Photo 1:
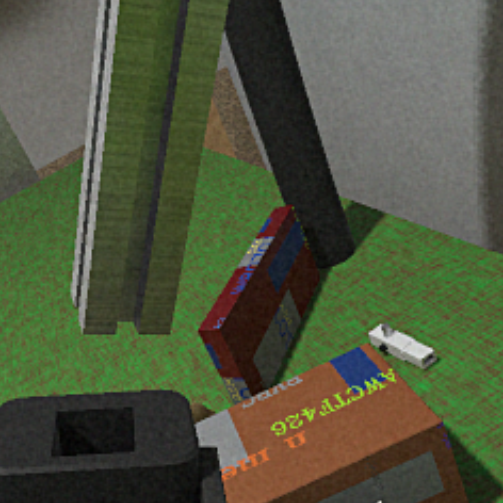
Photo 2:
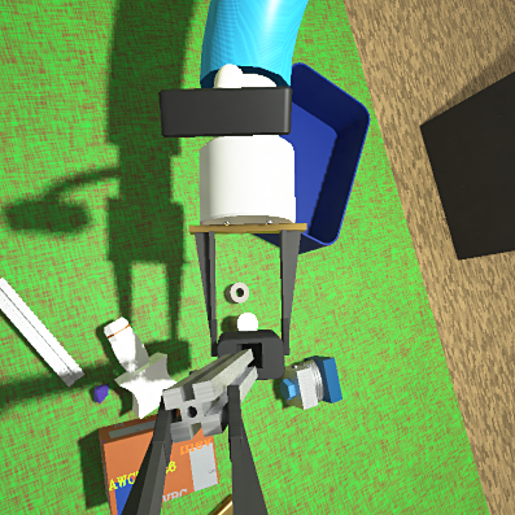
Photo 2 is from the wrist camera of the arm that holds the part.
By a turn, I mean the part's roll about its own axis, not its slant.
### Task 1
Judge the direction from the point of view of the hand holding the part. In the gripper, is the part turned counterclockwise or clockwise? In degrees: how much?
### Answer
Counterclockwise, 10 deg
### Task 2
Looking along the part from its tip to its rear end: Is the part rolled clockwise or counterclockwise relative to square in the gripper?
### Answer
Clockwise
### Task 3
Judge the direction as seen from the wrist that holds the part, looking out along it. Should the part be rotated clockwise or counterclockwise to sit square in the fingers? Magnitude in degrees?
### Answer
Clockwise, 10 deg
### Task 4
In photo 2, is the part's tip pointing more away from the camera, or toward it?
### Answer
Away
